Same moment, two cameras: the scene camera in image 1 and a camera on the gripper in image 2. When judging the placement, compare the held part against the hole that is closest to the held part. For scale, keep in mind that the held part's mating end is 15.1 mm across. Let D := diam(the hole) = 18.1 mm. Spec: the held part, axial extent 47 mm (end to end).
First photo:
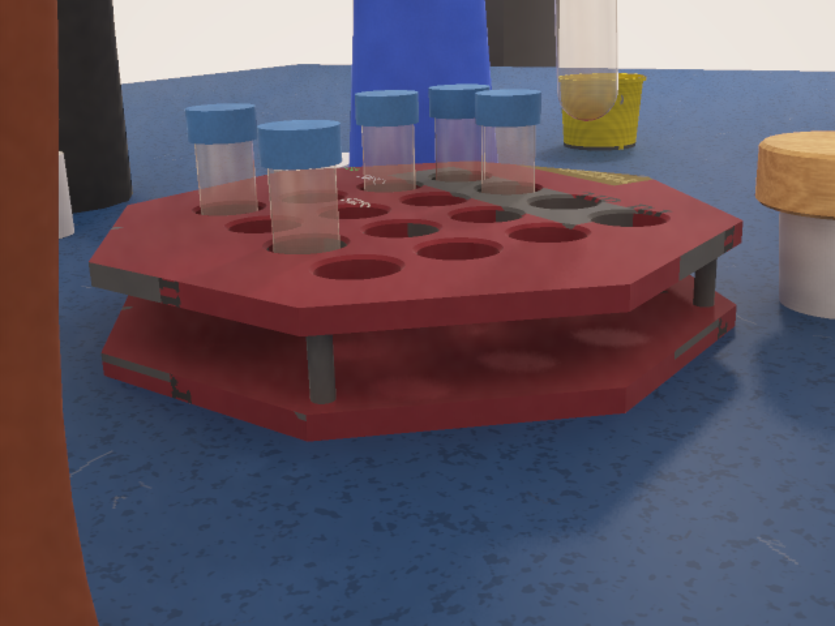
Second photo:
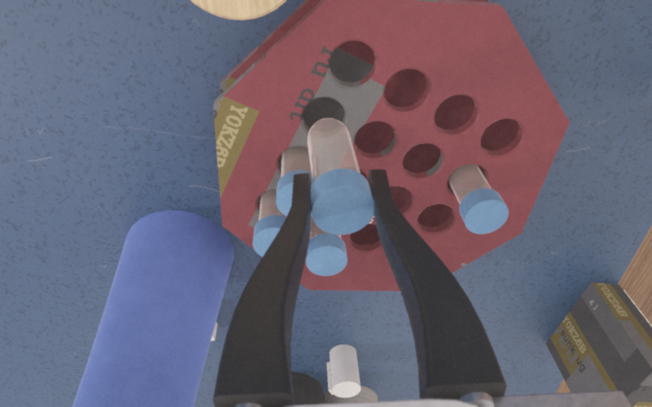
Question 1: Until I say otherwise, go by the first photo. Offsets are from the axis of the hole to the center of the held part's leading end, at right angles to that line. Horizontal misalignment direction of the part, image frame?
right
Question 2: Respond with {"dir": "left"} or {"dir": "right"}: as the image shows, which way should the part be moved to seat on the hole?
{"dir": "left"}
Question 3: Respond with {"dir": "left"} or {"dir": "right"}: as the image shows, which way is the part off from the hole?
{"dir": "right"}
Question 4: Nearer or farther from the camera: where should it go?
farther
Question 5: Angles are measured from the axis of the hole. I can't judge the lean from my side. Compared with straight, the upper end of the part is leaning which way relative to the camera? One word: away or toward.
toward
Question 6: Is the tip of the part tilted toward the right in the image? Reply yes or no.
yes
